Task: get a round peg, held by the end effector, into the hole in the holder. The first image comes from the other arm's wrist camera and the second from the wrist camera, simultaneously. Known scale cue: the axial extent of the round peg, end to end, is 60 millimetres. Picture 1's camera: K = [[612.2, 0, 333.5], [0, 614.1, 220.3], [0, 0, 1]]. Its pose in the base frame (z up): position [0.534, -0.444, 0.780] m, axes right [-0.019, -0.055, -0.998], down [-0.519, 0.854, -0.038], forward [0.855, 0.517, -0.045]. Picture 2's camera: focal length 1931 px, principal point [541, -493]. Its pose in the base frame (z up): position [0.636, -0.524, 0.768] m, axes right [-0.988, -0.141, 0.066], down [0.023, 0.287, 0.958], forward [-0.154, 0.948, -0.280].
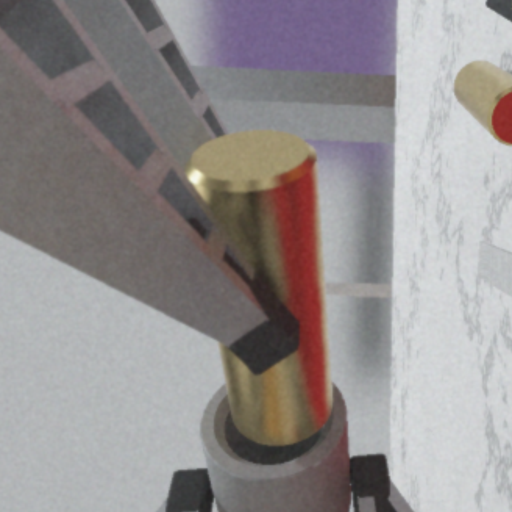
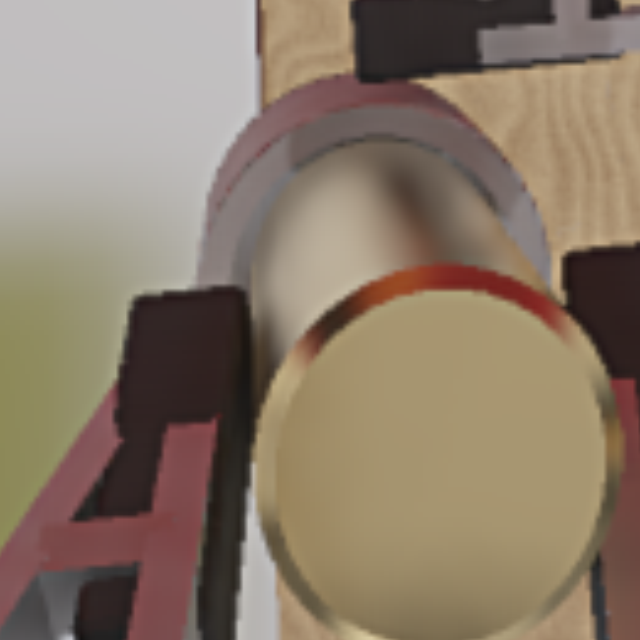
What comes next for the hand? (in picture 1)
Shift the round peg 2.1 mm left. Then push it straight in.
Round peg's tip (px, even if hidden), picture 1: [282, 407]
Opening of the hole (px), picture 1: [273, 415]
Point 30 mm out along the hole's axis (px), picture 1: [258, 306]
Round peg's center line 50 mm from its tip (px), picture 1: [256, 203]
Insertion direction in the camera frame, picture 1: [0.04, 0.85, 0.52]
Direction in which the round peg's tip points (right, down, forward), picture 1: [0.04, 0.85, 0.52]
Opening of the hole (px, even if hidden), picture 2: [376, 287]
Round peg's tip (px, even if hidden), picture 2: [376, 267]
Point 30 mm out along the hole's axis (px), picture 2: [402, 370]
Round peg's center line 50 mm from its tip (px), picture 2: [427, 421]
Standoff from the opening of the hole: 2.4 mm
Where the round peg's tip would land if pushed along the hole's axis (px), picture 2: [374, 262]
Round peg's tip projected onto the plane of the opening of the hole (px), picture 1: [283, 414]
